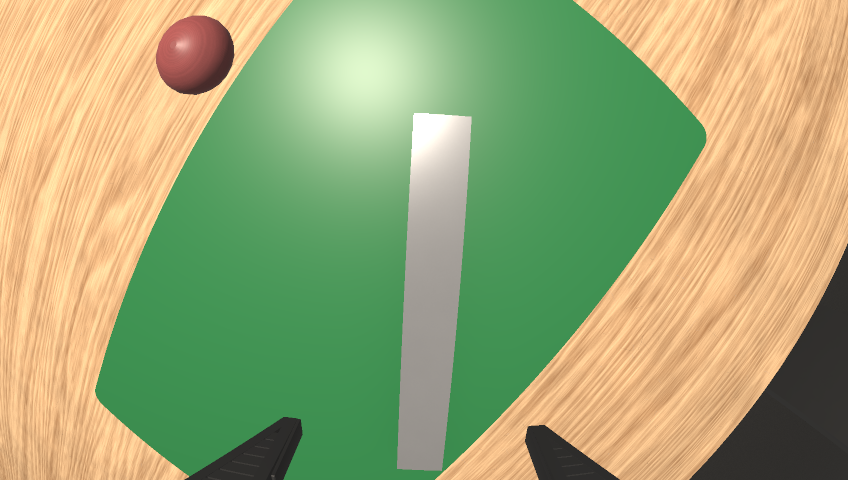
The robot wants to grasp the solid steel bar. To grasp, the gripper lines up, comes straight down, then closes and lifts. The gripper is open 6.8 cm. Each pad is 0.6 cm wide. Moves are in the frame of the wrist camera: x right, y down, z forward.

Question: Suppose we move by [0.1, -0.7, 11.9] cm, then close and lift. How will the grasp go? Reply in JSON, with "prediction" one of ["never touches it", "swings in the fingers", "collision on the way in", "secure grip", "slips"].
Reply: {"prediction": "secure grip"}

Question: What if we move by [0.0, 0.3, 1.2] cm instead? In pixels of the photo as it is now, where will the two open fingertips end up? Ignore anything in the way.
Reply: [312, 420] and [516, 426]
